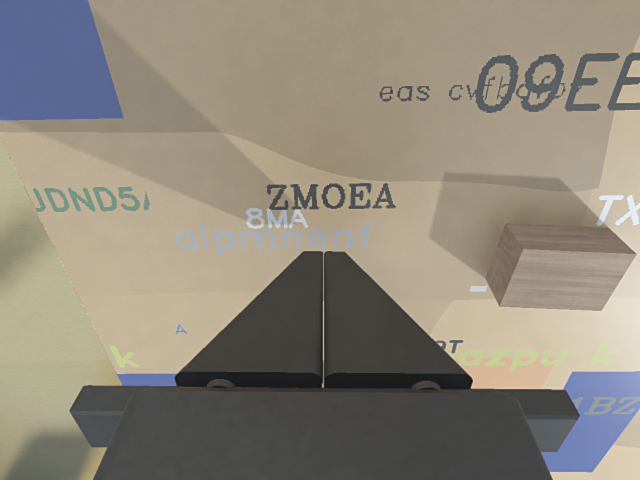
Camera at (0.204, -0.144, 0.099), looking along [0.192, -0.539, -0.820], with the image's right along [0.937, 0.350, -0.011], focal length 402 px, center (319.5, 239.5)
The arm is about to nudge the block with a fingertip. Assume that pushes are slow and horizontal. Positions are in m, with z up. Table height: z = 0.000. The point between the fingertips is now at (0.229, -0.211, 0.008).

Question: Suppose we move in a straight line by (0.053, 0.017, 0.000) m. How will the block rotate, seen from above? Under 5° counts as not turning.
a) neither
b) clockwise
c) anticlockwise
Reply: a

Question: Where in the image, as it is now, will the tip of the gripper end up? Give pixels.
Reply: (515, 269)

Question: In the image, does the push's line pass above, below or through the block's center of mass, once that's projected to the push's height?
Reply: Through it

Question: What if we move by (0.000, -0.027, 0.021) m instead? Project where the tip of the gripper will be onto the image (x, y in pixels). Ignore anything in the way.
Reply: (289, 379)

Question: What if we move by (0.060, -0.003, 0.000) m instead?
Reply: (495, 321)
